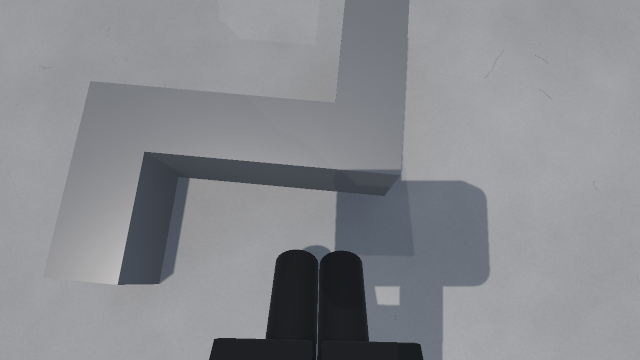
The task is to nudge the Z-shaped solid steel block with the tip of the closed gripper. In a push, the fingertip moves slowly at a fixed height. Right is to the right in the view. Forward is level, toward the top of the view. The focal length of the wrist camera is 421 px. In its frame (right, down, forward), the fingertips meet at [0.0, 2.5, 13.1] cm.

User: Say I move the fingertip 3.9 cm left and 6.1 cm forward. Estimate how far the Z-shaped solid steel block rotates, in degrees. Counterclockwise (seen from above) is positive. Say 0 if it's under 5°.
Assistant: 0

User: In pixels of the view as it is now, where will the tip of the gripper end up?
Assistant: [205, 82]

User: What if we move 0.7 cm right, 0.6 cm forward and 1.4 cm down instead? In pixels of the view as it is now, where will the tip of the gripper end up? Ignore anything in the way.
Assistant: [339, 246]

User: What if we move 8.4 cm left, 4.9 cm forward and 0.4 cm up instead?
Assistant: [64, 109]

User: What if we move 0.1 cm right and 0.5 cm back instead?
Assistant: [323, 279]

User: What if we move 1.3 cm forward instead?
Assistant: [319, 220]

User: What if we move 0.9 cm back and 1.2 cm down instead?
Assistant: [319, 291]

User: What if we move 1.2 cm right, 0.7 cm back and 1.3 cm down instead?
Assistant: [353, 284]

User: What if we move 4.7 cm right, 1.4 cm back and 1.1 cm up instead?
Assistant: [488, 311]
